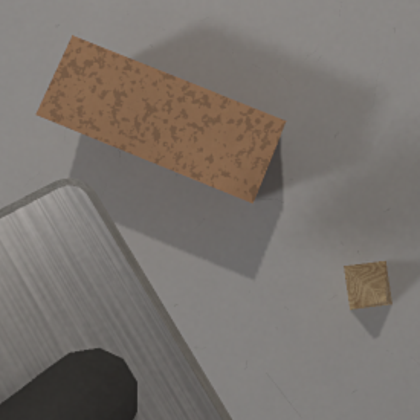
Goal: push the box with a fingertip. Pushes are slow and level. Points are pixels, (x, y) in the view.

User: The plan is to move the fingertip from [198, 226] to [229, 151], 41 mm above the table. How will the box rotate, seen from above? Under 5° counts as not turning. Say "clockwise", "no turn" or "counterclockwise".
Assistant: counterclockwise
